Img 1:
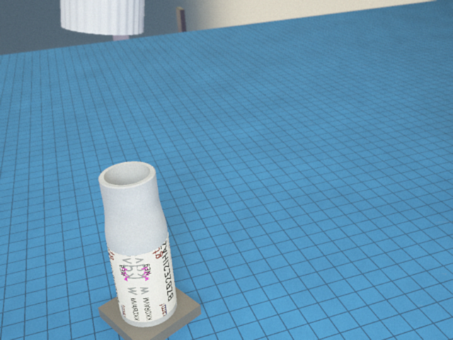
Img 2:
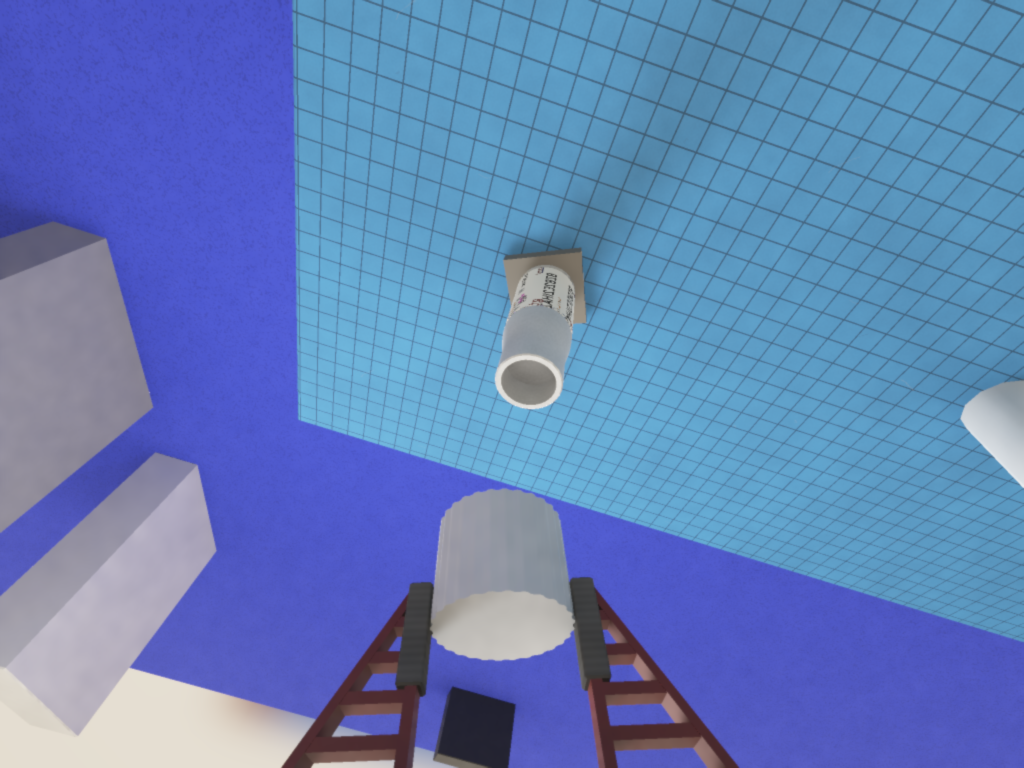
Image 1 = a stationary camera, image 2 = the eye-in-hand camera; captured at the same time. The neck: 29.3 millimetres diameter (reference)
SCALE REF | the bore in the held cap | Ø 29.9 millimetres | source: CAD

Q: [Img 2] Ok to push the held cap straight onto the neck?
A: Not yet. Tilt the held cap's rear end 10 degrees left, pivoting on its leading end. Then guide it straight on.
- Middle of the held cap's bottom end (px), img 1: [103, 28]
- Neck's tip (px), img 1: [127, 173]
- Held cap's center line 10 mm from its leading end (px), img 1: [103, 5]
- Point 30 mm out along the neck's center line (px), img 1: [118, 119]
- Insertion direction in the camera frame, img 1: [0.05, 0.89, 0.46]
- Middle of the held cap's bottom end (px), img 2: [500, 528]
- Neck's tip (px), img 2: [528, 383]
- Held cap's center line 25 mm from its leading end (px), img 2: [502, 611]
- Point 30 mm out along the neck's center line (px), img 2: [519, 430]
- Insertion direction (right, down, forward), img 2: [0.15, -0.59, 0.80]
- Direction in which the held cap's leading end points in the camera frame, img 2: [-0.03, -0.60, 0.80]
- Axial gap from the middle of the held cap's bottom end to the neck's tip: 73.9 mm
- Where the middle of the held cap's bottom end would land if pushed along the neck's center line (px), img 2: [528, 383]
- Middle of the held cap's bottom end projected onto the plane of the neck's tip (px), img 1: [126, 173]
